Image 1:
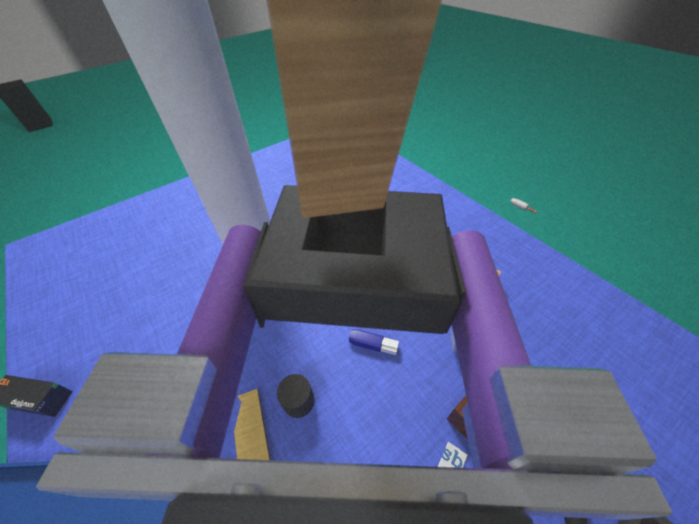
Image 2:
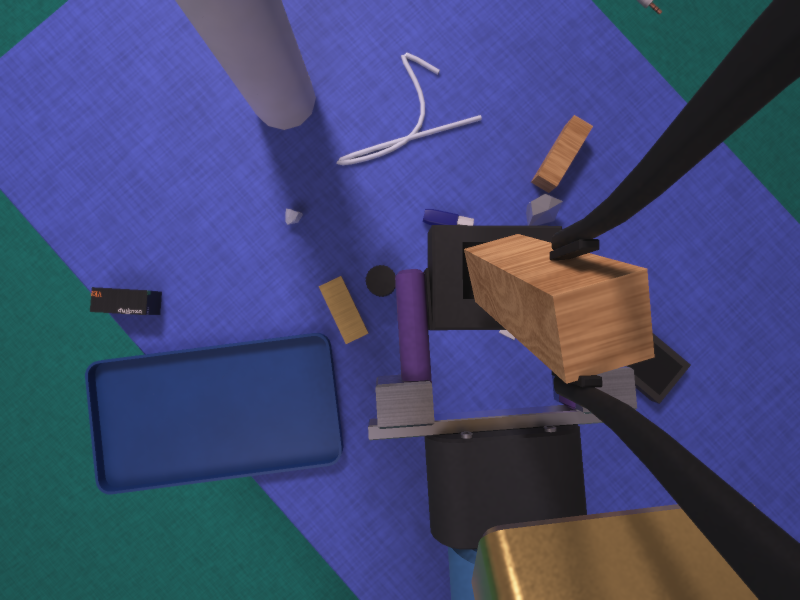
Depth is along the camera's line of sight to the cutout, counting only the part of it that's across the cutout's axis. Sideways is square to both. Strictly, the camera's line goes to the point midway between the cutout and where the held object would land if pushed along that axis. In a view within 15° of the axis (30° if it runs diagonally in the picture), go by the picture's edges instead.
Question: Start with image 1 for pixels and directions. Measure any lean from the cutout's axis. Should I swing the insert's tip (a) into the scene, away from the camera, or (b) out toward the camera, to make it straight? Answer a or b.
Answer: b
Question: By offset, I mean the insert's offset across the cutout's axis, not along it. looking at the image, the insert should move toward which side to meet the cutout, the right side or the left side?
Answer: the right side
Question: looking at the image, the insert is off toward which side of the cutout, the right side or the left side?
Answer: the left side
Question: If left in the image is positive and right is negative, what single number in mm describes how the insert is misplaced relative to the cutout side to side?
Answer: +3 mm
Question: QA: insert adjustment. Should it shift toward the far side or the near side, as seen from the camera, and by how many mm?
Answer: Far side, 1 mm
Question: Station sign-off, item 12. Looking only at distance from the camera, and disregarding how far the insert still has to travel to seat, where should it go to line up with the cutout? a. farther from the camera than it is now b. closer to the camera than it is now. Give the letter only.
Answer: a
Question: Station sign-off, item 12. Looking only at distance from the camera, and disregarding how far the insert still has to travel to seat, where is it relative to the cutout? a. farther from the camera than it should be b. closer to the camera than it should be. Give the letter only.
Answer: b
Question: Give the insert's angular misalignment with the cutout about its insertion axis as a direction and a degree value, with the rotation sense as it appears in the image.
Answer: anticlockwise 16 deg
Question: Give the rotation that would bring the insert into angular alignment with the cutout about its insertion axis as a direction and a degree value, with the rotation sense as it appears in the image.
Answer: clockwise 16 deg
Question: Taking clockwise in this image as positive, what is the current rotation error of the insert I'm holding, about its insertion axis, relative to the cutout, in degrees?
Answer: -16°
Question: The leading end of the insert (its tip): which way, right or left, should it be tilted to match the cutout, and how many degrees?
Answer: Right, 2°
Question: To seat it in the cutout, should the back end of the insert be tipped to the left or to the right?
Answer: left
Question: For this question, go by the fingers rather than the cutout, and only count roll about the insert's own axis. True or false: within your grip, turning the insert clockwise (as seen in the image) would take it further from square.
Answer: False
